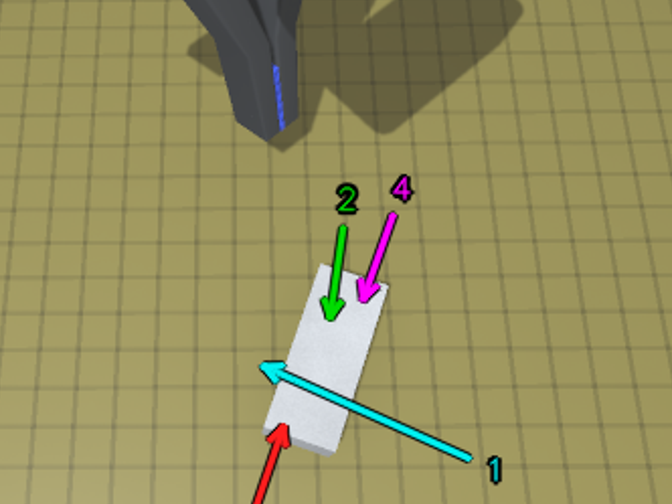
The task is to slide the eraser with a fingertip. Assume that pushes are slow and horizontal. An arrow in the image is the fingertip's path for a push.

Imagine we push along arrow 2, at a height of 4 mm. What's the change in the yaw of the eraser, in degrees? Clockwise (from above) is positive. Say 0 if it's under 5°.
0
